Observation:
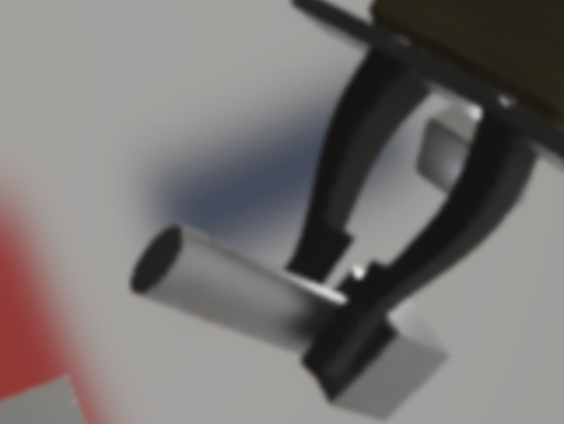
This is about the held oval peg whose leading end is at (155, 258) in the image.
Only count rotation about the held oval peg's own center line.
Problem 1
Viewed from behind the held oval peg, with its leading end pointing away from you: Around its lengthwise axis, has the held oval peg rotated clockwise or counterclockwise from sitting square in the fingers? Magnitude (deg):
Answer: Counterclockwise, 9.3°
